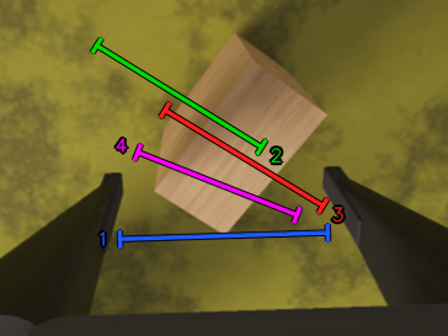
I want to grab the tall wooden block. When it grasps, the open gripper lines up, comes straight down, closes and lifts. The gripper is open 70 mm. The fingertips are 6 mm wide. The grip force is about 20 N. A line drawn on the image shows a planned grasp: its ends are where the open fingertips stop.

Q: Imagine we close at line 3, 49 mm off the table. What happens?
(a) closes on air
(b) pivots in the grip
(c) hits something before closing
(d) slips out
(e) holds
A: e
